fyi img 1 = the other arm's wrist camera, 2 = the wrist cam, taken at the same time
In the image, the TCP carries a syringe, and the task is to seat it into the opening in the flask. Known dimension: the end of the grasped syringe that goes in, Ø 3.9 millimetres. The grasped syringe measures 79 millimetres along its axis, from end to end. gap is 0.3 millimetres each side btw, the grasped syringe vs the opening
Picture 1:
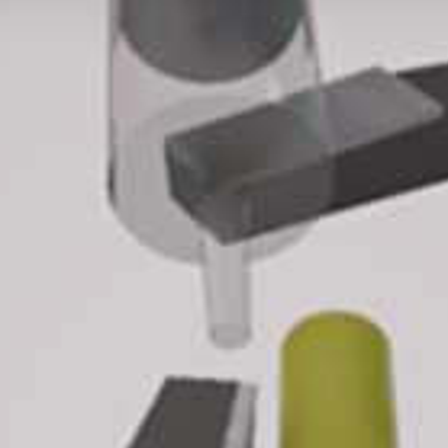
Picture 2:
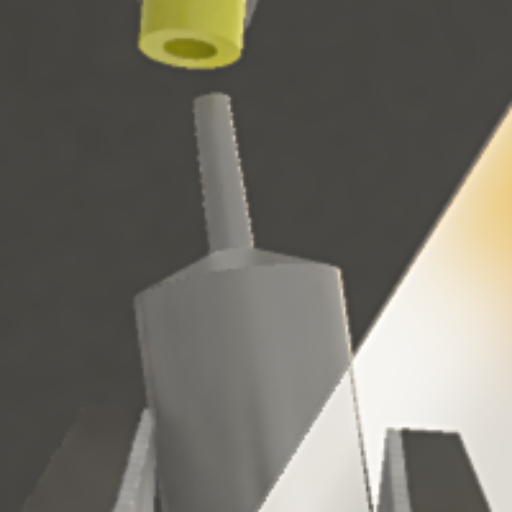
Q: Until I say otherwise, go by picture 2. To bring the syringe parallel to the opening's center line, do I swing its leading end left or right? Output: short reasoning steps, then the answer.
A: Leading end at [210, 99]
30 mm back along its center line: [257, 440]
If it were straight, that would be at [181, 441]
The difference has a component of 76.5 px right
At about 11.67 px/mm, that's 76.5 / 11.67 = 6.6 mm
Its back end leans asin(6.6 / 30) = 13° that way, so its leading end points left
Final answer: Right
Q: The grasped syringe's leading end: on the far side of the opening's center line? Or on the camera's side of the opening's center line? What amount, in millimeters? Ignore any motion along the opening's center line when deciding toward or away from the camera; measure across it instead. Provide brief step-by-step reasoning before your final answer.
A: Picture 2: leading end at [210, 99], opening at [190, 49]
Picture 1: leading end at [230, 335], opening at [335, 357]
Let g be the gap along the axis, d the offset away from picture 2's camera, and s the offset to the right in picture 2
s ≈ 2.1 mm
In picture 2 it looks 4.0 mm out along the axis: 0.93 g + 0.36 d = 4.0
In picture 1 it looks -7.6 mm across the axis (right is positive): -0.99 d - 0.11 s = -7.6
Solving: g = 1.4 mm, d = 7.4 mm
Final answer: 7.4 mm to the far side
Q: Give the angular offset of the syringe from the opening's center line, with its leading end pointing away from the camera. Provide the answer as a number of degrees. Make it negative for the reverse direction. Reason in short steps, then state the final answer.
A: If it were straight, the syringe would be seen about 71° from end-on
It's seen about 73° from end-on
Its back end leans 73 - 71 = 2° away from the camera, so its leading end points towards the camera
Final answer: -2
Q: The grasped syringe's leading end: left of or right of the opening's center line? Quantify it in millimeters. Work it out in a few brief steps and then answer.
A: Leading end at [210, 99], opening at [190, 49]
Gap along the axis ≈ 1.5 mm
Pushed straight in, it lands at [211, 83]
Its miss has a component of 24.7 px right
Scale that way ≈ 11.83 px/mm
Offset = 24.7 / 11.83 = 2.1 mm
Final answer: 2.1 mm right
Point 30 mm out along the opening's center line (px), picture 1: [329, 158]
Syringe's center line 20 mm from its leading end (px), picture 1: [219, 156]
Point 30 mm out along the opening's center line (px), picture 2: [158, 411]
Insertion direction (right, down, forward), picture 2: [0.08, -0.99, 0.09]
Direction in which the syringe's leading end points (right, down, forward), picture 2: [-0.14, -0.99, 0.05]
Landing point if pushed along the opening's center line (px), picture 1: [229, 346]
